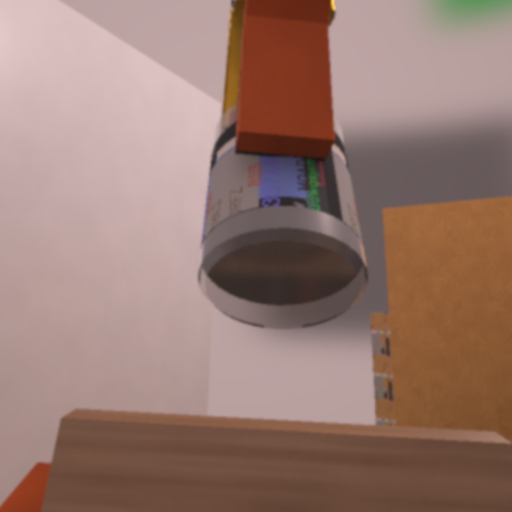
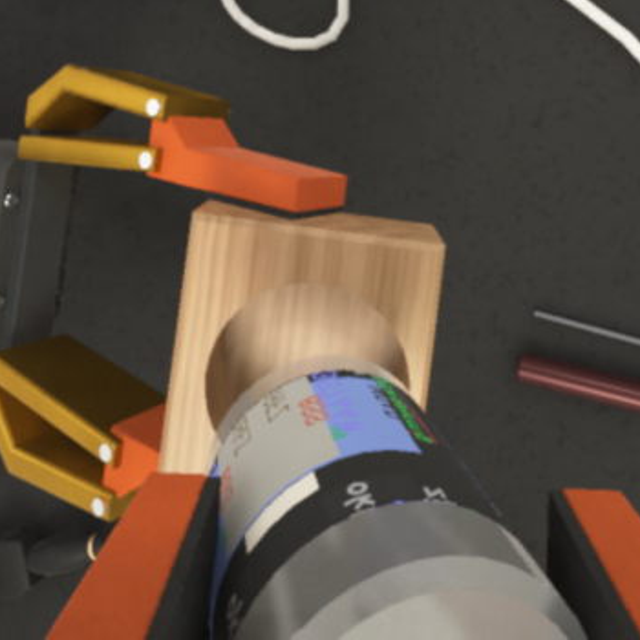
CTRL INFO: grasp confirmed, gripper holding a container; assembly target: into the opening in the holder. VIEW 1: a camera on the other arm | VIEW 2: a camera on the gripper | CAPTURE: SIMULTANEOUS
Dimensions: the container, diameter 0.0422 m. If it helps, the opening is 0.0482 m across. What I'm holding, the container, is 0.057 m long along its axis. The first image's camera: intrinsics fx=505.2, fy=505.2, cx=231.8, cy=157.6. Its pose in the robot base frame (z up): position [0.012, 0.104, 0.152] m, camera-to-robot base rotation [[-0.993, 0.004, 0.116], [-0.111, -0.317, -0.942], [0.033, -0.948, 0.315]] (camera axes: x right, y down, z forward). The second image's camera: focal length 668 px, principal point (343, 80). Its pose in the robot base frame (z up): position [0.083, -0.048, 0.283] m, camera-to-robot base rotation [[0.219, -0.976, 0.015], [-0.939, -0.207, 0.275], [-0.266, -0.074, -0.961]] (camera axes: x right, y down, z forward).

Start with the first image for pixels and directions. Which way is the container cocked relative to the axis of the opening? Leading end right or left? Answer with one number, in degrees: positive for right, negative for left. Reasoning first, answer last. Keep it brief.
Leading end at (282, 289)
30 mm back along its center line: (279, 200)
If it were straight, that would be at (281, 184)
The difference has a component of 2.7 px left
At about 3.52 px/mm, that's 2.7 / 3.52 = 0.8 mm
Its rear end leans asin(0.8 / 30) = 2° that way, so its leading end points right
So: 2

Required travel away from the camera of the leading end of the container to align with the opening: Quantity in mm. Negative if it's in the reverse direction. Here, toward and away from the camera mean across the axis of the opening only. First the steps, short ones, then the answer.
The first image: leading end at (282, 289), opening at (285, 438)
The second image: leading end at (318, 465), opening at (307, 387)
Let g be the gap along the axis, d the offset away from the first image's camera, and s the offset to the right in the first image
s ≈ -0.5 mm
In the first image it looks 32.2 mm out along the axis: 1.0 g - 0.08 d = 32.2
In the second image it looks 4.2 mm across the axis (right is positive): 1.0 d - 0.06 s = 4.2
Solving: g = 32.5 mm, d = 4.2 mm
So: -4.2

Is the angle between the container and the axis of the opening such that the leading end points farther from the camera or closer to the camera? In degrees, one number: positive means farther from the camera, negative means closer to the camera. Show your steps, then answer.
Leading end at (282, 289)
30 mm back along its center line: (279, 200)
If it were straight, that would be at (281, 184)
The difference has a component of 12.9 px farther from the camera
At about 1.74 px/mm, that's 12.9 / 1.74 = 7.4 mm
Its rear end leans asin(7.4 / 30) = 14° that way, so its leading end points closer to the camera
So: -14
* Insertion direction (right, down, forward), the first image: [-0.05, 0.83, -0.55]
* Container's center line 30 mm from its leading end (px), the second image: (361, 583)
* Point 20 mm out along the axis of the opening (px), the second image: (301, 429)
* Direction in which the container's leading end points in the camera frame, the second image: [-0.24, 0.00, 0.97]
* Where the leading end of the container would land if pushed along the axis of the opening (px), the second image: (325, 388)
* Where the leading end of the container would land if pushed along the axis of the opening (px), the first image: (282, 440)
